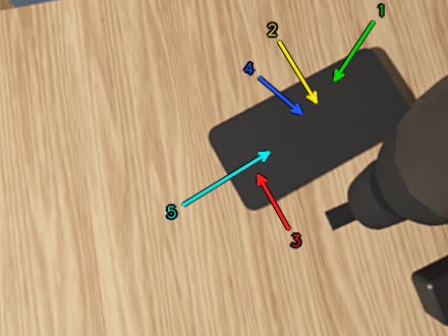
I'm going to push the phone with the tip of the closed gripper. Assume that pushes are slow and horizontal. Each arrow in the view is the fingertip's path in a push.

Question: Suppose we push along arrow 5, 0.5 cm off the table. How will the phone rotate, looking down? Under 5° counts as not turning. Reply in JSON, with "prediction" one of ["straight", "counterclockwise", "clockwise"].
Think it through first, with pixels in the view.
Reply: The push goes from (183, 204) to (268, 152).
In the view, it goes mostly right.
The center of mass is at (310, 127).
The push's line passes through the center of mass.
Pushing right, through the center of mass, slides it with almost no turn.
Answer: {"prediction": "straight"}
